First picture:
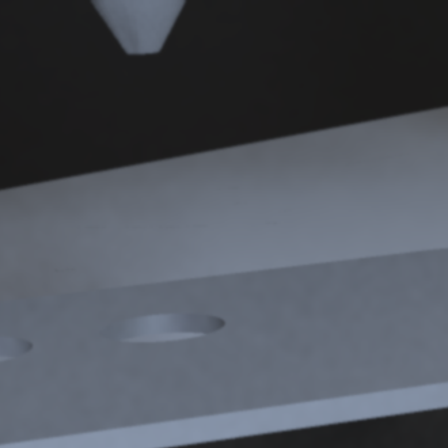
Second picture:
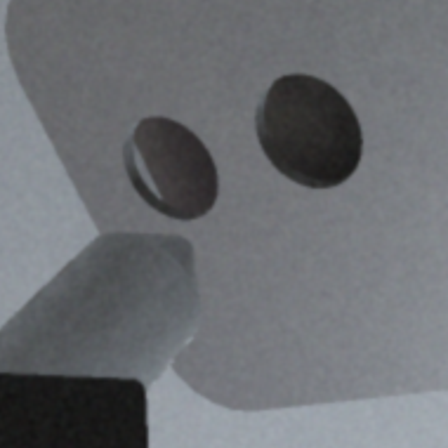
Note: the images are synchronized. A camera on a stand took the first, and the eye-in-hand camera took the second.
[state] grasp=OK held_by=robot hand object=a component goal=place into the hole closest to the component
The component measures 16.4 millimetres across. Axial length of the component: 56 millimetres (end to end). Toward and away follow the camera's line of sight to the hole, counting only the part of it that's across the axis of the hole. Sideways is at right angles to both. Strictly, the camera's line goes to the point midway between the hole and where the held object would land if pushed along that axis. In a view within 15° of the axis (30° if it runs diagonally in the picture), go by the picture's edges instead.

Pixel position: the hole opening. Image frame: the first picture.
[162, 327]
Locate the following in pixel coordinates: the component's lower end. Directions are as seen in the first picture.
[143, 52]
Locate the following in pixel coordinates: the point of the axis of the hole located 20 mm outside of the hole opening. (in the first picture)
[151, 185]
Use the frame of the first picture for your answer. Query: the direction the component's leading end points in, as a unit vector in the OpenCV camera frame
[0.06, 0.95, 0.32]
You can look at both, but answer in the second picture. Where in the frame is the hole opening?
[308, 133]
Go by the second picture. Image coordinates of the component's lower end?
[180, 249]
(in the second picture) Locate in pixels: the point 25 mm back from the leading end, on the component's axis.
[72, 365]
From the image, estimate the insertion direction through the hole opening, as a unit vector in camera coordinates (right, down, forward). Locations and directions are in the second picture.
[0.40, -0.60, 0.69]
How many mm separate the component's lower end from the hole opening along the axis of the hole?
37.8 mm
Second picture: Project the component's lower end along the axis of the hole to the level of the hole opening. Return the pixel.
[309, 132]
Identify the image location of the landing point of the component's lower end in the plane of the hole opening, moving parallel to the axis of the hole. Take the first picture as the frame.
[164, 326]
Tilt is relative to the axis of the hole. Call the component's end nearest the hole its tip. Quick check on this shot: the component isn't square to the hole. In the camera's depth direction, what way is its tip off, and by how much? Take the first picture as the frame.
Away from the camera, 3°
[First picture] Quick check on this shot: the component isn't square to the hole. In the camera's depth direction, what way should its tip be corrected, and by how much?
Toward the camera, 3°
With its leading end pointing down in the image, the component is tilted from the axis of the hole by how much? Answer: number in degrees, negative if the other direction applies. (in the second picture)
-3
